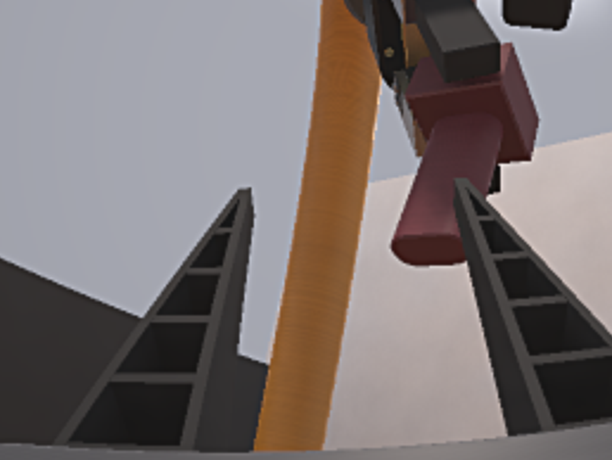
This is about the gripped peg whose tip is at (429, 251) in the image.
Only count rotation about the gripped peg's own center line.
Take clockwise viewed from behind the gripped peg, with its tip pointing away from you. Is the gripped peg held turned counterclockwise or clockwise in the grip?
clockwise
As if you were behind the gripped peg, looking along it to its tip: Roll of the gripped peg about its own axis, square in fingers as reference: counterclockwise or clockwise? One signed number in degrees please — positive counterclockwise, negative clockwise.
-17
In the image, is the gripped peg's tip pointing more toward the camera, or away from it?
toward
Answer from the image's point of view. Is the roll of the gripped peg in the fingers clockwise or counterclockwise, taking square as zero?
counterclockwise
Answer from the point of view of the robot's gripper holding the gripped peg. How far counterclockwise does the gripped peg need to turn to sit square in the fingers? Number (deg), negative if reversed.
17
